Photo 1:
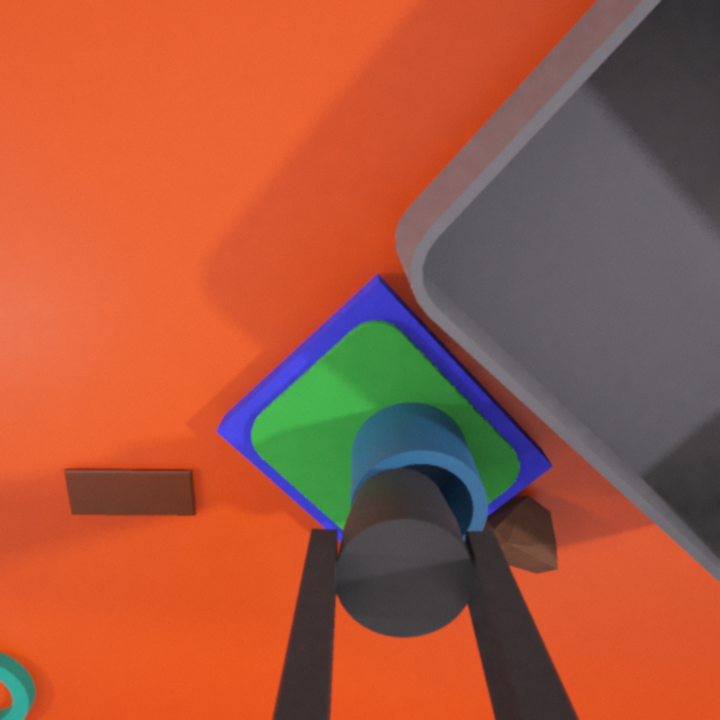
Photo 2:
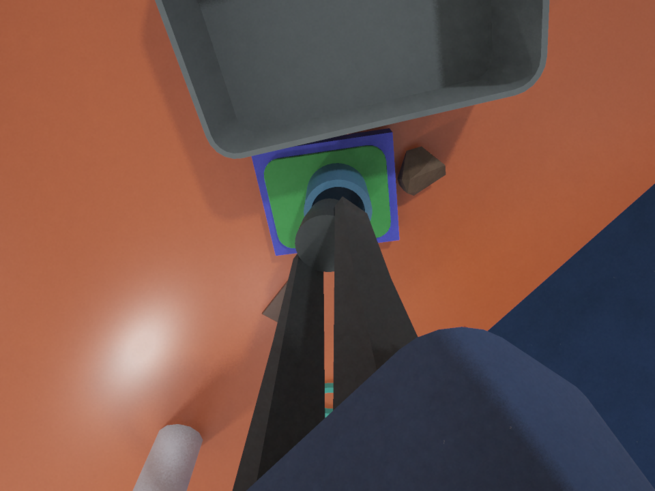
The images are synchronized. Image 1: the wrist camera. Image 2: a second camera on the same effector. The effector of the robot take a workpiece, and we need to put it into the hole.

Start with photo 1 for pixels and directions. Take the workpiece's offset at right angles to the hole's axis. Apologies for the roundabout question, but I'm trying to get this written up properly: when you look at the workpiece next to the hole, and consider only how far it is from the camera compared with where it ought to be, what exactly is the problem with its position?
It's too close to the camera
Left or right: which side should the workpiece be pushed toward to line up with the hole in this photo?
right
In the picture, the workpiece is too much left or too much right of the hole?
Too much left
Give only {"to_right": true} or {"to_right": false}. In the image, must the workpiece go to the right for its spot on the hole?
{"to_right": true}
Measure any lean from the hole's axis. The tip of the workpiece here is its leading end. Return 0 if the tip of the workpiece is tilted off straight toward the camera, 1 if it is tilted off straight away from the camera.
1
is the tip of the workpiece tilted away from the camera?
yes
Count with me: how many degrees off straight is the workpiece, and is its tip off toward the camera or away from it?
3 degrees, away from the camera.
